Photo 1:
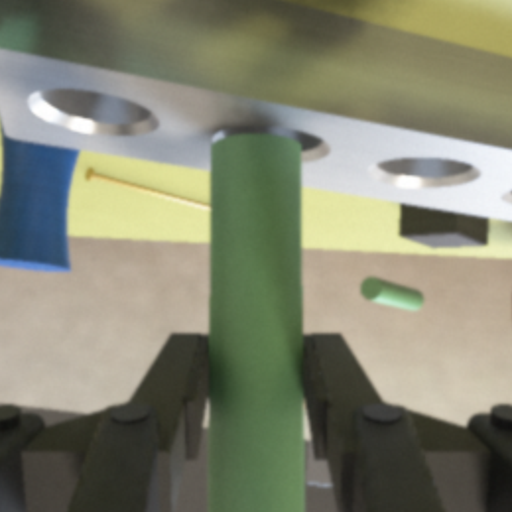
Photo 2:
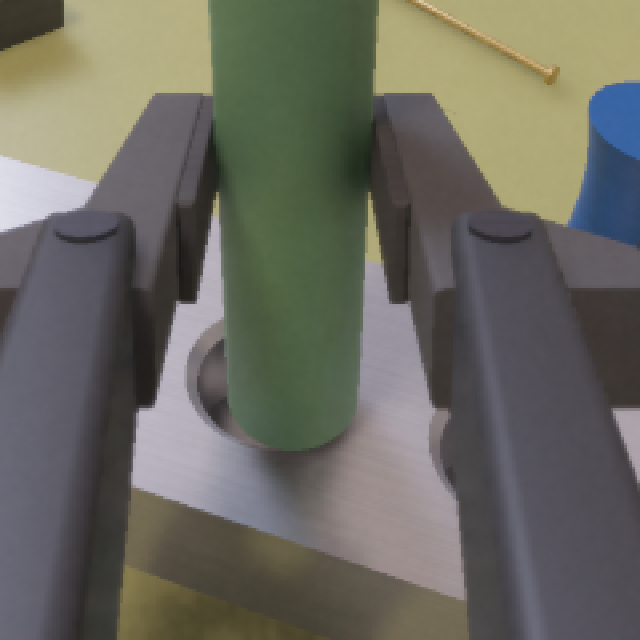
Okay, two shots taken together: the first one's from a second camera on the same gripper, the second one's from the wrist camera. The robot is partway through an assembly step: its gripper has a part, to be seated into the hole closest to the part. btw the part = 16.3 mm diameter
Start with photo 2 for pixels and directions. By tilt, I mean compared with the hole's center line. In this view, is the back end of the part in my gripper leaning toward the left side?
Yes
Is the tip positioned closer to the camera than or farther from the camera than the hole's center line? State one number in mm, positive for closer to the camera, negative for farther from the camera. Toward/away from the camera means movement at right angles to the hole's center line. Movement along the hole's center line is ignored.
3.7
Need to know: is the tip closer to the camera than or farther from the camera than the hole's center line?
Closer
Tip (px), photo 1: (255, 148)
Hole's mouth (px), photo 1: (271, 146)
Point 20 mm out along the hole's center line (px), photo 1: (262, 252)
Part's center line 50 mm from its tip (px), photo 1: (255, 433)
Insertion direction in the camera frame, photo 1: [0.09, -0.99, 0.11]
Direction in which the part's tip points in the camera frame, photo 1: [0.00, -0.99, 0.11]
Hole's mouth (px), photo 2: (270, 374)
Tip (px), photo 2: (293, 392)
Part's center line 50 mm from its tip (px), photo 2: (293, 66)
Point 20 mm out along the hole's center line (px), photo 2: (283, 263)
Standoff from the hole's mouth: 1.9 mm
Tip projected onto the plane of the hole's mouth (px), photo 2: (292, 402)
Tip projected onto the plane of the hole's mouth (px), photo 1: (256, 138)
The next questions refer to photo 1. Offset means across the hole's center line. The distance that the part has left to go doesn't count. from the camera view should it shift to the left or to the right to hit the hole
to the right
